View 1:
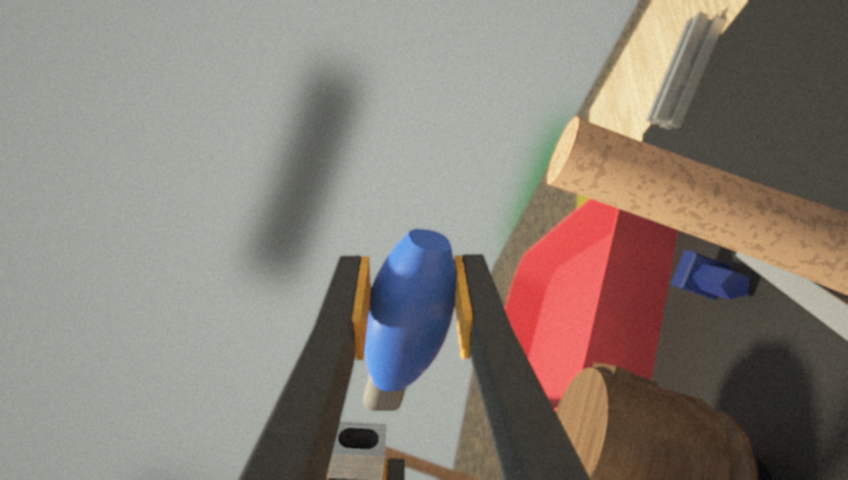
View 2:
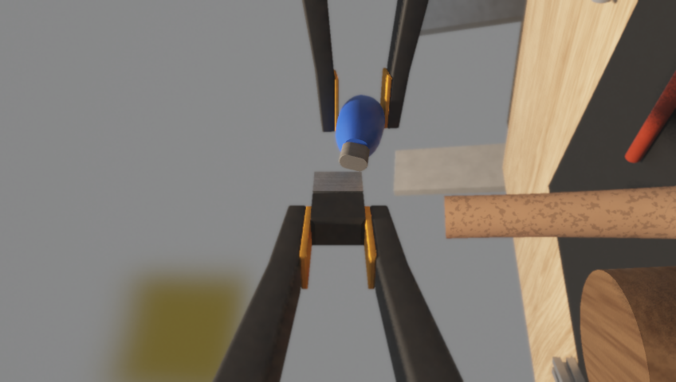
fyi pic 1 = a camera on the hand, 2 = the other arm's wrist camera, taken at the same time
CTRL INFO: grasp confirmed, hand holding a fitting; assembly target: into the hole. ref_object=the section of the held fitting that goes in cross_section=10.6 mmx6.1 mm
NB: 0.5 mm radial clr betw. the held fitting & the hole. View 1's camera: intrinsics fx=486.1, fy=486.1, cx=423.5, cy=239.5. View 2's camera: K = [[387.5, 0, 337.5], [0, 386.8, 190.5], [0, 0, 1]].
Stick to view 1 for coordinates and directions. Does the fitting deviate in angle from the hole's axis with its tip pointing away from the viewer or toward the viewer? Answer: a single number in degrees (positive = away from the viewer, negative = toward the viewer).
-1
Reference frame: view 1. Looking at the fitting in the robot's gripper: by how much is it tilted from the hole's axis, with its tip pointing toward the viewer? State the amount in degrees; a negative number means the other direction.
+1
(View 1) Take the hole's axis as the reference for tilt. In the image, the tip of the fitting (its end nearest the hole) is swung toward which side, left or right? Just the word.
left
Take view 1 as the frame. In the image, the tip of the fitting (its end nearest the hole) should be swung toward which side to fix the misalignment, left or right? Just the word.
right
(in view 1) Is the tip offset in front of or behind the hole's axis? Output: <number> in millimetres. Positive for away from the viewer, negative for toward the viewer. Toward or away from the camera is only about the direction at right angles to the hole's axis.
+0.7
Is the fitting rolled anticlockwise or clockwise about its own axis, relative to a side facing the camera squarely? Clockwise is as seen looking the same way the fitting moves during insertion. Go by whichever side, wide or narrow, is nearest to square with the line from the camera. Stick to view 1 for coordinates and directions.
anticlockwise
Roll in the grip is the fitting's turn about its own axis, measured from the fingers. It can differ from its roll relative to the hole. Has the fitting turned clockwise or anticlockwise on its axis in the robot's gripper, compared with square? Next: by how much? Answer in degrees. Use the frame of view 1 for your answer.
anticlockwise, 11°
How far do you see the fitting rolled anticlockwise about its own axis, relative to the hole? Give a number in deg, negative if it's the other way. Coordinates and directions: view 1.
+11
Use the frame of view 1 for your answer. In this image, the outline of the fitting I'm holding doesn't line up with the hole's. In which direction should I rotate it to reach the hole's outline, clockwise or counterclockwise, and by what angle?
Clockwise, 11°.
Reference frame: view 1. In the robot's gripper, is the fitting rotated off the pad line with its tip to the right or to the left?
left
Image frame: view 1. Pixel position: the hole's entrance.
(358, 438)
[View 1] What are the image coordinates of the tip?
(381, 402)
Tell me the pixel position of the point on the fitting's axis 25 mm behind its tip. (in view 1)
(403, 331)
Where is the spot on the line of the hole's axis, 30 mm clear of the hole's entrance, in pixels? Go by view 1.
(364, 358)
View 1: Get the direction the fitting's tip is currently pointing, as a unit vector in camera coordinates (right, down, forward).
[-0.25, 0.85, 0.46]
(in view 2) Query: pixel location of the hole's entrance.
(337, 184)
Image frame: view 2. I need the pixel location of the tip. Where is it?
(353, 163)
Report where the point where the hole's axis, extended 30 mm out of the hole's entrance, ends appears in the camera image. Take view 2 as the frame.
(337, 139)
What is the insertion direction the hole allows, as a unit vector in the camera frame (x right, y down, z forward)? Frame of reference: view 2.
[0.00, 0.60, -0.80]
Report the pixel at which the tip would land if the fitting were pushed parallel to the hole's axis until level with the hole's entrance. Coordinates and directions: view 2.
(354, 186)
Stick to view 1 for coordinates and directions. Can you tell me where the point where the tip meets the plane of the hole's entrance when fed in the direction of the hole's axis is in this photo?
(378, 437)
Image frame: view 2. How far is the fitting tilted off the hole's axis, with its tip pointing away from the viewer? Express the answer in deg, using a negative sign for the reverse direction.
-1
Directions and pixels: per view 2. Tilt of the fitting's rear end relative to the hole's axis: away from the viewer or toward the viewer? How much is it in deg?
away, 1°
